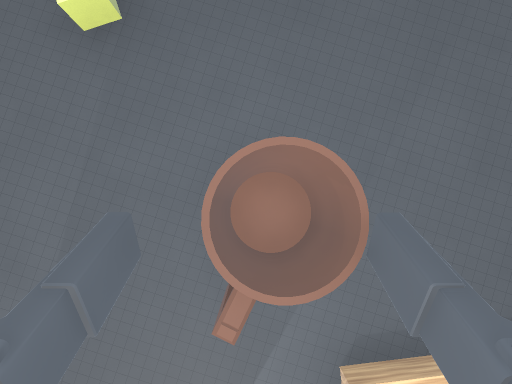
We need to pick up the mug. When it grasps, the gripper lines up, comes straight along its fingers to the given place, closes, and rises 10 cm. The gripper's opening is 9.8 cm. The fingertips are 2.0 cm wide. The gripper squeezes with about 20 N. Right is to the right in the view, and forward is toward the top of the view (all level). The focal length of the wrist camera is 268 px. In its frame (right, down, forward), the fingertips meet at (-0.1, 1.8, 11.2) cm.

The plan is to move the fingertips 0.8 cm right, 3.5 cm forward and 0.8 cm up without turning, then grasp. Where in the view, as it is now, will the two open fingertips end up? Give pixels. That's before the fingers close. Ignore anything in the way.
(150, 147) and (399, 148)

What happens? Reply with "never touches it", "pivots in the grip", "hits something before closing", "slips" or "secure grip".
never touches it

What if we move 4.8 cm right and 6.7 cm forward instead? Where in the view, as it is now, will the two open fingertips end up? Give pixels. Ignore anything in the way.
(251, 78) and (478, 79)

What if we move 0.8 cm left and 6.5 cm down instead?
(167, 223) and (316, 223)

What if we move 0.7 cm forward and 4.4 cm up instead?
(61, 226) and (445, 226)

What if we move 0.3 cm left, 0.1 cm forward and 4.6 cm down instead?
(165, 223) and (331, 223)

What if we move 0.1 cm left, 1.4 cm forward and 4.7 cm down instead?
(169, 202) and (333, 202)

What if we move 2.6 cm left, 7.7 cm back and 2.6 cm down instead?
(104, 383) and (300, 383)

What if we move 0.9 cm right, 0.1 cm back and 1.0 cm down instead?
(165, 234) and (380, 234)

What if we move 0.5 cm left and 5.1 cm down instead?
(165, 225) and (326, 225)
